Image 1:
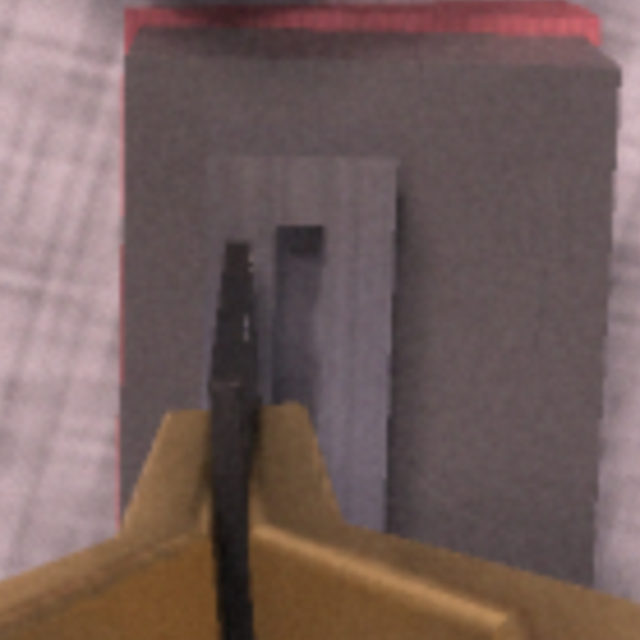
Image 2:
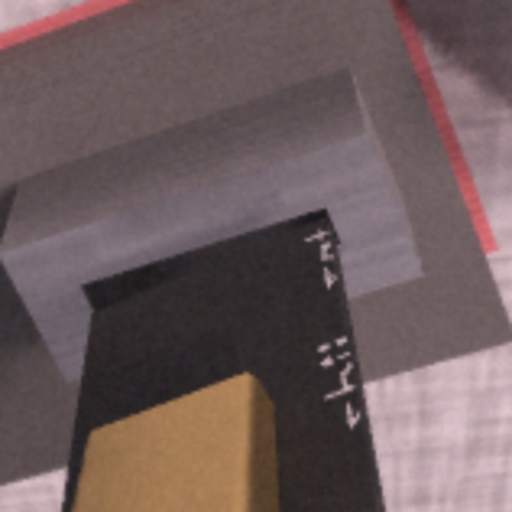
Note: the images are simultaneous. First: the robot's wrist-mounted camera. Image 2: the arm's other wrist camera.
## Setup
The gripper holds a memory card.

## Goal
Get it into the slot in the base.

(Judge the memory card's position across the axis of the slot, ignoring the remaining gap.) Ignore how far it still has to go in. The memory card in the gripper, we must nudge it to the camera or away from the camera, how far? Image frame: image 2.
Away from the camera, 5 mm.

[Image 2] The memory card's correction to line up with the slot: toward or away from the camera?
Away

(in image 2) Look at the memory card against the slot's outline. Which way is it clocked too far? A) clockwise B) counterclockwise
B
